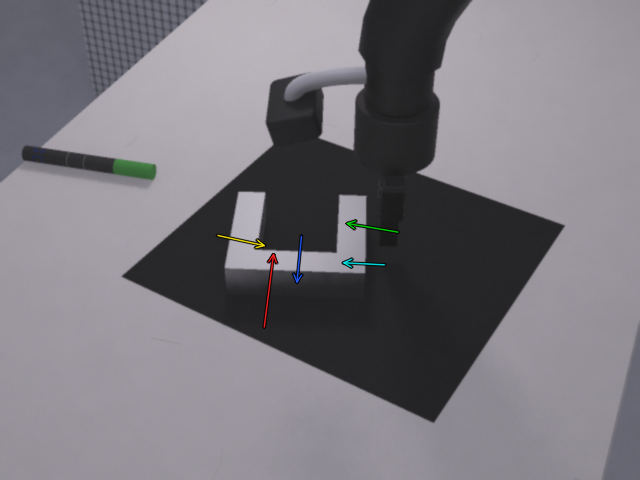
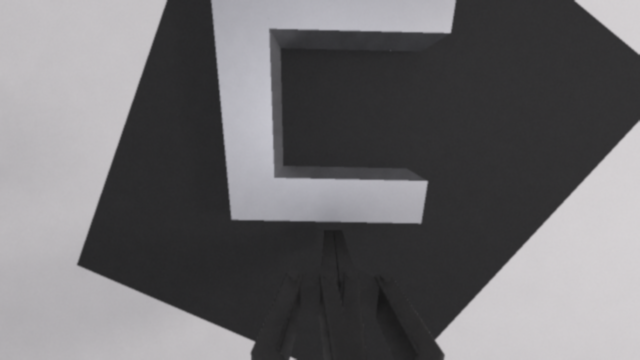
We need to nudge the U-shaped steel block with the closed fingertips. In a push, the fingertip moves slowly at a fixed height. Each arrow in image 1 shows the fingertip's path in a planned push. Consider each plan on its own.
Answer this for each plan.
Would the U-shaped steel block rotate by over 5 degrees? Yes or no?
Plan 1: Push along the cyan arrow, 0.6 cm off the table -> No
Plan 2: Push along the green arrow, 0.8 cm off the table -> Yes
